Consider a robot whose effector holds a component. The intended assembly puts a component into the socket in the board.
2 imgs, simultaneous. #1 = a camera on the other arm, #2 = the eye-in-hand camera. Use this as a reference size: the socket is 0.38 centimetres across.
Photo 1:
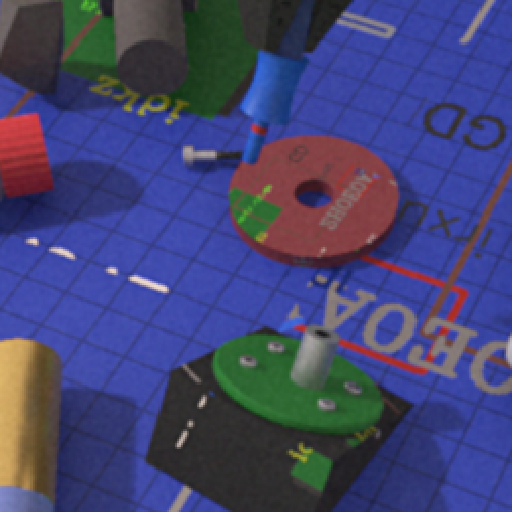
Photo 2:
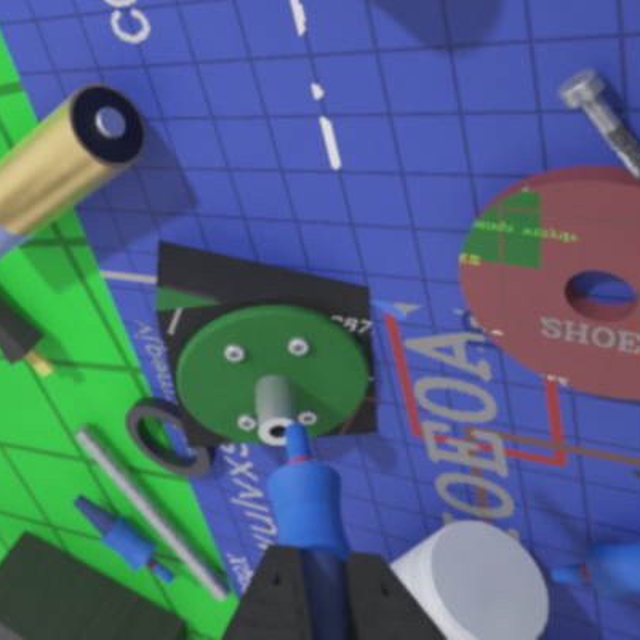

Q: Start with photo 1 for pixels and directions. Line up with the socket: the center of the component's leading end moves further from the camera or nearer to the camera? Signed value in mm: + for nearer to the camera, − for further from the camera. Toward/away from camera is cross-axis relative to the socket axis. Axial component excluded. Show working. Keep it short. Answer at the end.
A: Photo 1: tip at [249, 162], socket at [322, 333]
Photo 2: tip at [295, 427], socket at [278, 431]
Let g be the gap along the axis, d the offset away from photo 1's camera, and s the offset to the right in photo 1
s ≈ -26.9 mm
In photo 1 it looks 30.9 mm out along the axis: 0.91 g + 0.4 d + 0.02 s = 30.9
In photo 2 it looks 2.6 mm across the axis (right is positive): 0.9 d + 0.44 s = 2.6
Solving: g = 27.5 mm, d = 16.0 mm
Answer: 16.0

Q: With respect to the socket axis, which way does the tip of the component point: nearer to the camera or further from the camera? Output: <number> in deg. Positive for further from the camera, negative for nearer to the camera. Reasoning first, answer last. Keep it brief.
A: If it were straight, the component would be seen about 72° from end-on
It's seen about 73° from end-on
Its back end leans 73 - 72 = 1° further from the camera, so its tip points nearer to the camera
Answer: -1

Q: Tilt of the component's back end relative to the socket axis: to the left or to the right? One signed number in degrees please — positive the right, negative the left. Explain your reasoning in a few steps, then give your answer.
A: Tip at [249, 162]
30 mm back along its center line: [292, 31]
If it were straight, that would be at [287, 30]
The difference has a component of 5.0 px to the right
At about 4.76 px/mm, that's 5.0 / 4.76 = 1.1 mm
Its back end leans asin(1.1 / 30) = 2° that way, so its tip points to the left
Answer: 2
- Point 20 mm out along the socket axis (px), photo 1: [350, 253]
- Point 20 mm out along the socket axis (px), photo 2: [286, 513]
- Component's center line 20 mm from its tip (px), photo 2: [311, 535]
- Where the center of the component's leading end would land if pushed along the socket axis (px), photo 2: [282, 315]
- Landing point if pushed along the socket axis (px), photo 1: [218, 271]
